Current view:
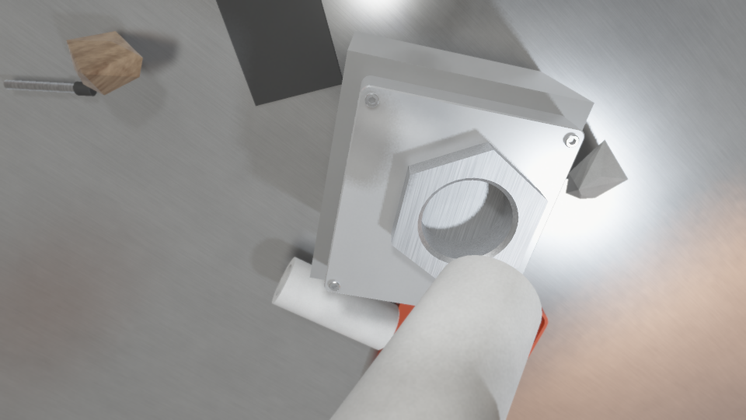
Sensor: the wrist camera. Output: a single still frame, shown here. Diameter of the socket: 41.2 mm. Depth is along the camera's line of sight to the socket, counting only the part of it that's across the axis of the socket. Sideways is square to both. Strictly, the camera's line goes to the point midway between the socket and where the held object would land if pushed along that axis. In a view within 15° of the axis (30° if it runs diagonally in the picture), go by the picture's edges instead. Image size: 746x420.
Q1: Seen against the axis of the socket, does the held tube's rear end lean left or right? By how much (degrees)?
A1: Left, 28 degrees

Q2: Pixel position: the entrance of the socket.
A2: (467, 223)

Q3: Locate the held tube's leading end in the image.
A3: (486, 301)

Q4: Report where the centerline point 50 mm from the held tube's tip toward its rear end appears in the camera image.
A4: (426, 411)

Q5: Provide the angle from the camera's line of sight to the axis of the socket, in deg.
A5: 32 degrees

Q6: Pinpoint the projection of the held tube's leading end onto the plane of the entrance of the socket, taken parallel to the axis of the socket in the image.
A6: (460, 226)
